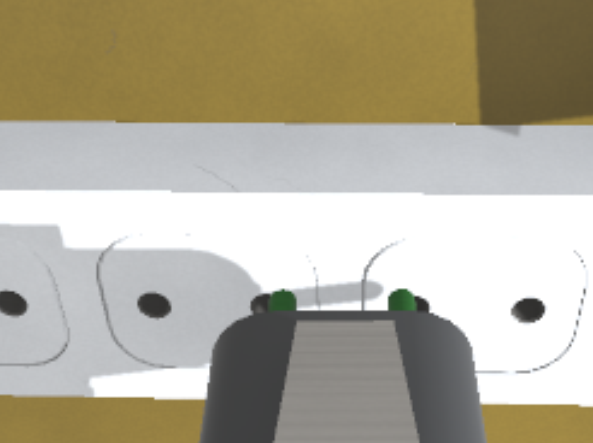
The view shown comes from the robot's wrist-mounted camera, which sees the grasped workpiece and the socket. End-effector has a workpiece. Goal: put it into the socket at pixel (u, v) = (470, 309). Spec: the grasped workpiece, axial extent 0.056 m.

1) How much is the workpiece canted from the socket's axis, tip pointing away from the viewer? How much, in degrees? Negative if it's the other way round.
1
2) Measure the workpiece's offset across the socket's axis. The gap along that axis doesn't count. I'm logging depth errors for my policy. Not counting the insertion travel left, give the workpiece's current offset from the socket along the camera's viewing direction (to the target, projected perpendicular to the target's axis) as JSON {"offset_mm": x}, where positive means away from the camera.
{"offset_mm": -6}
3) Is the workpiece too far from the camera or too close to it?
Too close to the camera, by 6 mm.
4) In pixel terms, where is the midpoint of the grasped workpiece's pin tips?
[342, 298]
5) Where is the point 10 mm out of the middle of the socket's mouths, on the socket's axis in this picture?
[474, 350]
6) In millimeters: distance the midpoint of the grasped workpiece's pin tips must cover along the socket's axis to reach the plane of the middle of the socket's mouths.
3 mm
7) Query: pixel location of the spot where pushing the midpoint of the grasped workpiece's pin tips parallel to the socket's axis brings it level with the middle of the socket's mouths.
[342, 285]
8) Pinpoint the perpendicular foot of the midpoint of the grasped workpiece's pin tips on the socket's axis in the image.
[471, 322]
